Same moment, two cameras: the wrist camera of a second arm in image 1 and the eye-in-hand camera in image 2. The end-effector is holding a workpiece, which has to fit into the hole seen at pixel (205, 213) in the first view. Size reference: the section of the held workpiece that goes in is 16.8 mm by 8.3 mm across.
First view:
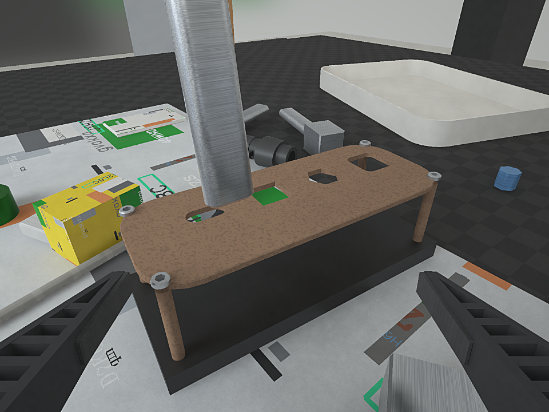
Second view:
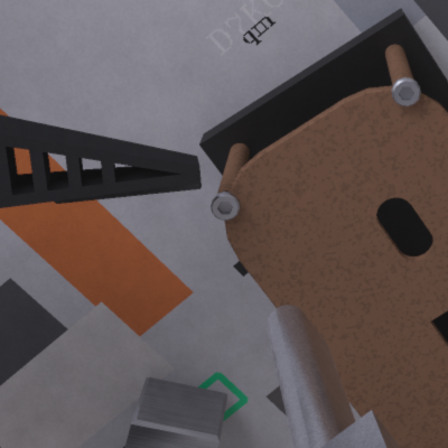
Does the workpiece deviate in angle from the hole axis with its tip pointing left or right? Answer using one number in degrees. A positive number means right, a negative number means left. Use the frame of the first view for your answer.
+4
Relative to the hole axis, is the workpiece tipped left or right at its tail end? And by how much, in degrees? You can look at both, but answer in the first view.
Left, 4°
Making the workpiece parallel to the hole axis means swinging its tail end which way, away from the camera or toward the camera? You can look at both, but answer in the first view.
Toward
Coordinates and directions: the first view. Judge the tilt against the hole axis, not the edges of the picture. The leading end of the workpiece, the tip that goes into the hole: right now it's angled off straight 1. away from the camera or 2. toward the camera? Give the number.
2
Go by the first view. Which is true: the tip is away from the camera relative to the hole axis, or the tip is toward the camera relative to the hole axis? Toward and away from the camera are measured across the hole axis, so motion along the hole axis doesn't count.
Toward
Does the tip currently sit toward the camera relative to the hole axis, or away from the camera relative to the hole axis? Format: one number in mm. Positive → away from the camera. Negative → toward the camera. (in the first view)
-27
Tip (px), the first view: [230, 199]
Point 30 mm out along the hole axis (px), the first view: [196, 146]
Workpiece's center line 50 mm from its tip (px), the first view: [202, 29]
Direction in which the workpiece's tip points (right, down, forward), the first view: [0.10, 0.91, 0.41]
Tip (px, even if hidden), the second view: [297, 336]
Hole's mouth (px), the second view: [405, 229]
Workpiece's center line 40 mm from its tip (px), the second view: [323, 423]
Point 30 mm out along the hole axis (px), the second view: [416, 286]
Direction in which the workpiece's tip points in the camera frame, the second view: [-0.26, -0.20, 0.94]
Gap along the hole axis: 22 mm
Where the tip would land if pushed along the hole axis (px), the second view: [300, 292]
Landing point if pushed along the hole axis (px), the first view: [234, 251]
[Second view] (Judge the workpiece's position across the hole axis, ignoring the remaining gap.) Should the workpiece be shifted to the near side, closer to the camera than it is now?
Yes
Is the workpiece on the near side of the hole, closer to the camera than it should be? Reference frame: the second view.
No
